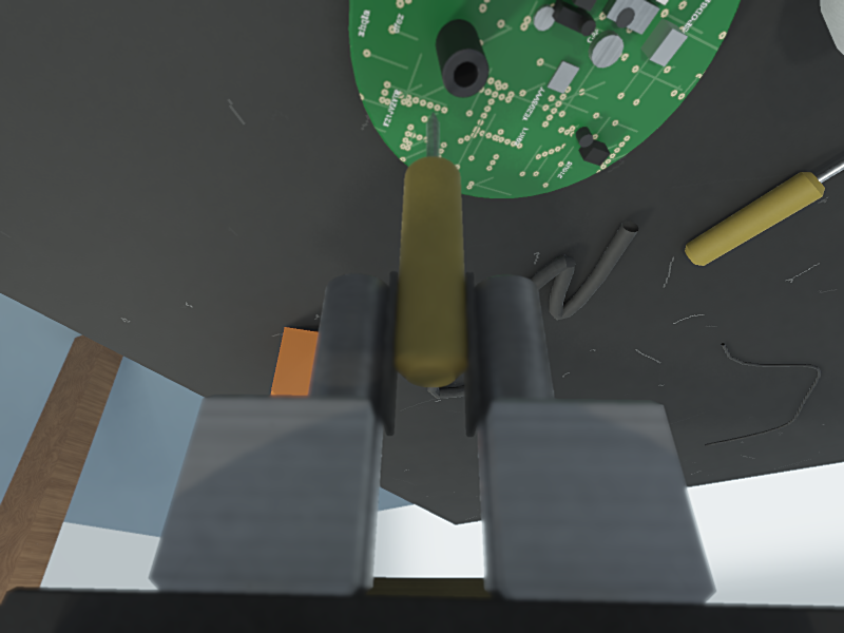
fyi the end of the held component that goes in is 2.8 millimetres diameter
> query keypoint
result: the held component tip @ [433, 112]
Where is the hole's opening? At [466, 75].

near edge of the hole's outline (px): [463, 62]
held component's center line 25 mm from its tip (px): [432, 185]
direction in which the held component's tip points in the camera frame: [0.02, -0.84, 0.54]
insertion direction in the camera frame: [-0.08, -0.81, 0.58]
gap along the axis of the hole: 2 mm
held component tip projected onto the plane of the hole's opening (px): [432, 108]
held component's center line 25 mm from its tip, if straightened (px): [445, 180]
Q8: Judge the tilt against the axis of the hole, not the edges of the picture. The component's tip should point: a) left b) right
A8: a
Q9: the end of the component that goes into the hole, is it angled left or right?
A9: right
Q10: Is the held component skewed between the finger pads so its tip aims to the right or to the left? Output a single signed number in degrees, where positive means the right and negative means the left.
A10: 0
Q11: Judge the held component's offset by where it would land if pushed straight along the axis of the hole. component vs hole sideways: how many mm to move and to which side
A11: 9 mm, right
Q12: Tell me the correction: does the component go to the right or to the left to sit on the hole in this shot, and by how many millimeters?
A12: To the right, 9 millimeters
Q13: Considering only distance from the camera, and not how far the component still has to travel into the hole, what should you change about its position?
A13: Move it closer to the camera
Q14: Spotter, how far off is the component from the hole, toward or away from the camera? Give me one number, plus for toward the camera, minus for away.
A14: -5 mm
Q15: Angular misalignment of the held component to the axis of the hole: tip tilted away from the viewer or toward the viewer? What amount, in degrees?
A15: 2 deg toward
